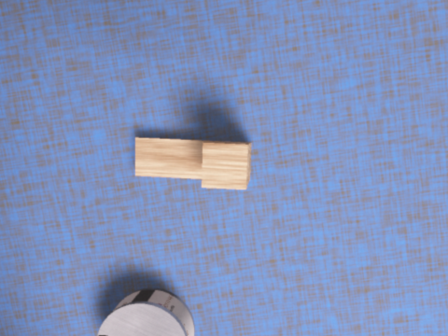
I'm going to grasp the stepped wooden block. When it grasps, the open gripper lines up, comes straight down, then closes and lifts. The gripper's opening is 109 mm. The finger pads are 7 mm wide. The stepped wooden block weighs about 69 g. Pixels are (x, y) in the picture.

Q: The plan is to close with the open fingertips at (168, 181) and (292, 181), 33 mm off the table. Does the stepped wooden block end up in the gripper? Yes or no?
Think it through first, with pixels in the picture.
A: Way in: clear.
The fingers overlap it by 32 mm from their tips.
Width at the pads: 35 mm
Once gripped, the pads press on it head-on.
Weight: about 69 g
Center of mass: (212, 161), 24 mm horizontally from the middle of where it's gripped
The pads can hold that.
Answer: Yes
